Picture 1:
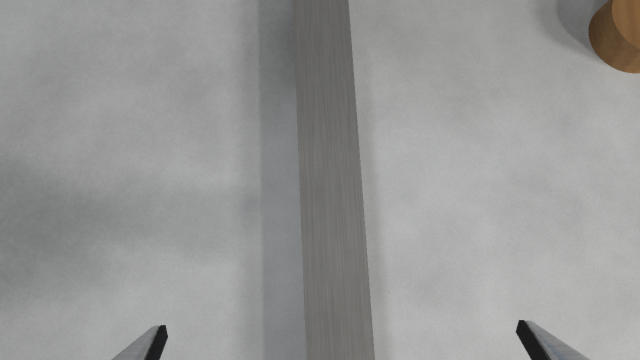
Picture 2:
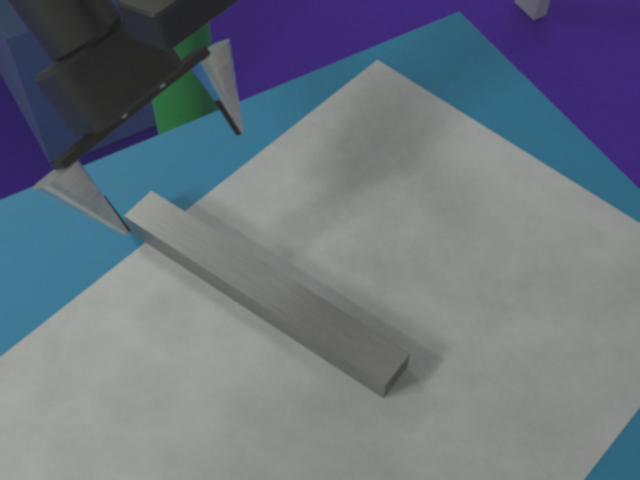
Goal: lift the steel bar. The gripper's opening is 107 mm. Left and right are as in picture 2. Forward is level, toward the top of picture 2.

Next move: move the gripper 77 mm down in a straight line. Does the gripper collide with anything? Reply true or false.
false
